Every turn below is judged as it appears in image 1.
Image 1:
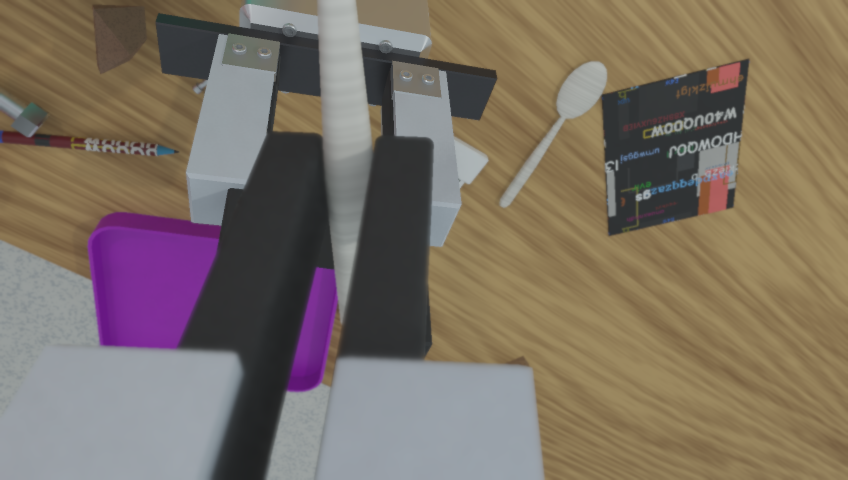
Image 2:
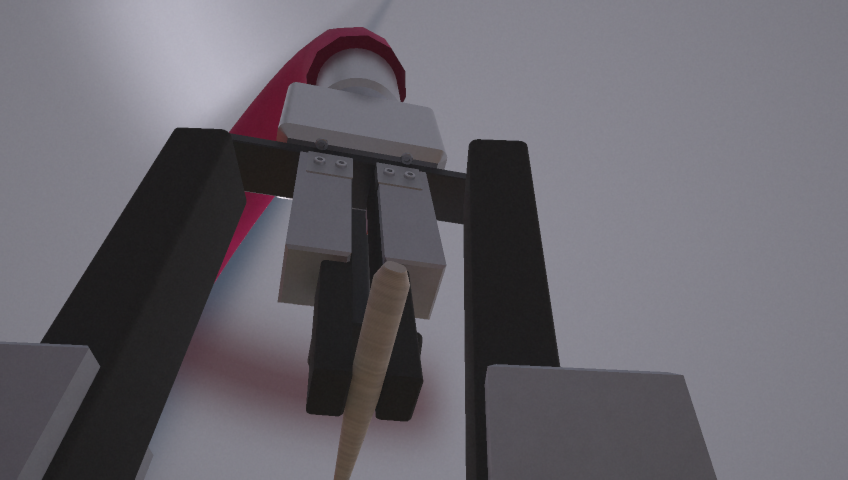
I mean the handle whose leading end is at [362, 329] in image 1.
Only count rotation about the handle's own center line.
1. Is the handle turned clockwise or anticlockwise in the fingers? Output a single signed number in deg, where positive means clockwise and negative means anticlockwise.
-22
